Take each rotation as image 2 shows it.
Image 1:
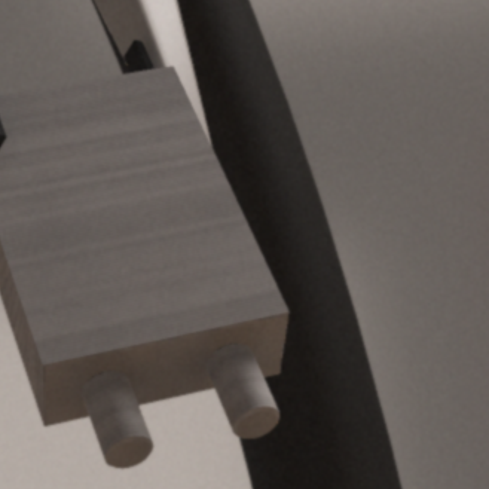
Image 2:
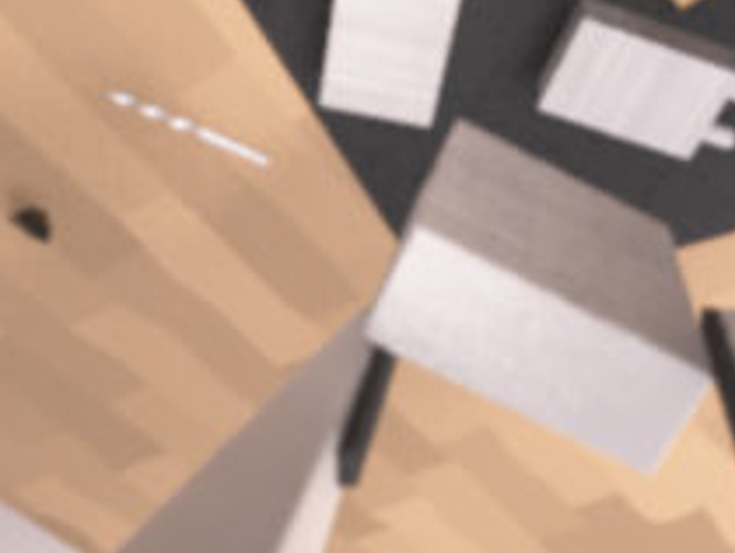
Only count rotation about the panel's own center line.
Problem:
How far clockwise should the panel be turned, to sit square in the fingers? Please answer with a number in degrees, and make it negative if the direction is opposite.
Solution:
-28
